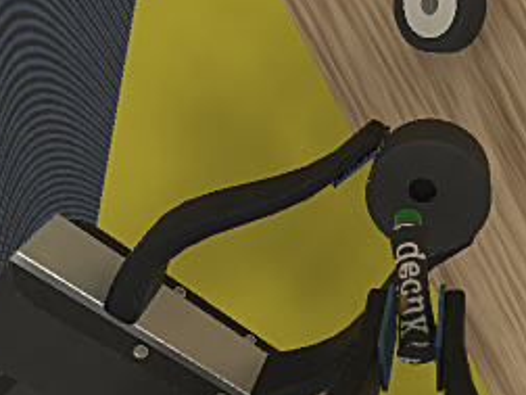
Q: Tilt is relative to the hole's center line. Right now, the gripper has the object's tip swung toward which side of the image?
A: Left
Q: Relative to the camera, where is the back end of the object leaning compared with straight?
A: Away from the camera
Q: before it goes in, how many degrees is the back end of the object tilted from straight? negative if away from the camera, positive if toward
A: -18°
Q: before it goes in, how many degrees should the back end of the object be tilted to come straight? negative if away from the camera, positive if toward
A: +18°
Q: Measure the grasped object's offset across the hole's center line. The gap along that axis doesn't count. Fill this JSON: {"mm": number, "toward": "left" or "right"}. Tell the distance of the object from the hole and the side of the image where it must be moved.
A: {"mm": 2.5, "toward": "right"}
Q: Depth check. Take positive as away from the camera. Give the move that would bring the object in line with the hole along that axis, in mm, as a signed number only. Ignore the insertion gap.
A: -1.3
